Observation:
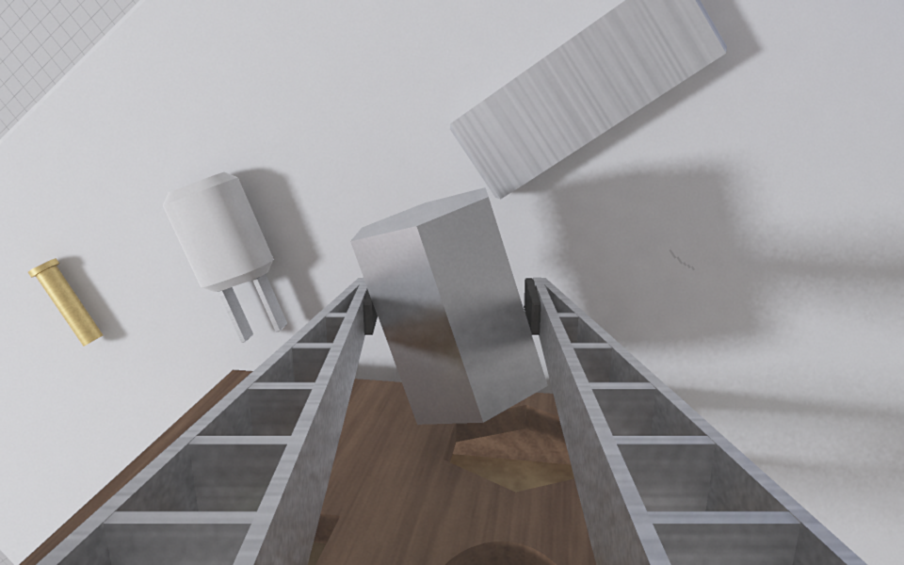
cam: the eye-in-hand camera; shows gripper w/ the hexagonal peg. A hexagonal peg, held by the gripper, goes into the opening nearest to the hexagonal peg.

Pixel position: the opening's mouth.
[521, 443]

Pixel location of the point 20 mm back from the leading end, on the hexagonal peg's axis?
[456, 318]

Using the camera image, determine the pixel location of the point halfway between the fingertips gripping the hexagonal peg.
[452, 292]

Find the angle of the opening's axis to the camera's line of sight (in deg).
60

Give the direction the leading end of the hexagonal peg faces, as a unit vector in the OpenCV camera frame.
[0.31, 0.92, 0.23]

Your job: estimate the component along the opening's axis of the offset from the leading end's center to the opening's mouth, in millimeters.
15

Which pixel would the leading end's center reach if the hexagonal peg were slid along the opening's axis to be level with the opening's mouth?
[479, 442]

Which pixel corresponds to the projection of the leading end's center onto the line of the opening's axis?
[523, 391]

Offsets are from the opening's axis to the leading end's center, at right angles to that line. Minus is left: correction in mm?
11 mm

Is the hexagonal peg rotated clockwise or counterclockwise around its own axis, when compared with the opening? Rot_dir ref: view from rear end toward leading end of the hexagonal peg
counterclockwise

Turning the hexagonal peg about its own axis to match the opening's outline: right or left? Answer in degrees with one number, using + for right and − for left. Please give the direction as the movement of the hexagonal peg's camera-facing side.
-9

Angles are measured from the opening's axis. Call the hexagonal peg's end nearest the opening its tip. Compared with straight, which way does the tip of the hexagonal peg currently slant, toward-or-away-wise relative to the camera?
Toward the camera

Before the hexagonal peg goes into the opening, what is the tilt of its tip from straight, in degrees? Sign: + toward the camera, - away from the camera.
+2°

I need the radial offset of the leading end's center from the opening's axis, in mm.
11
